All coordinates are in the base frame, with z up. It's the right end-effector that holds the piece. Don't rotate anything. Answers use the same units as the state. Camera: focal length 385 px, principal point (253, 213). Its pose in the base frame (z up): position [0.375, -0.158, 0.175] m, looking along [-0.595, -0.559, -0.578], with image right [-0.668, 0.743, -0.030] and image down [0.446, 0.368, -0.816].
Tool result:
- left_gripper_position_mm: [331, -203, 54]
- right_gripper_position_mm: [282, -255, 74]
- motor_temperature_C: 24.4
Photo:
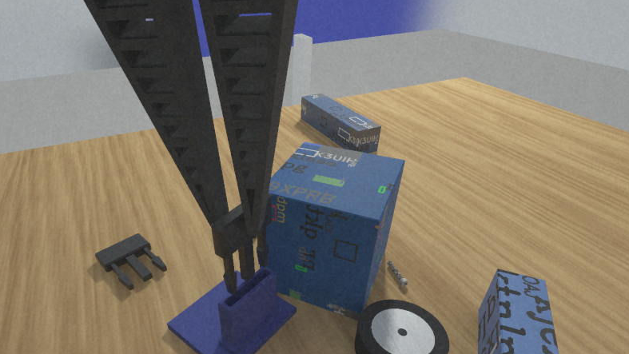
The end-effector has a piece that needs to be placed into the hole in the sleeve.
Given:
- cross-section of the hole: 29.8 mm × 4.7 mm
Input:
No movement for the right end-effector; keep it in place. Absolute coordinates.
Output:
[282, -255, 74]
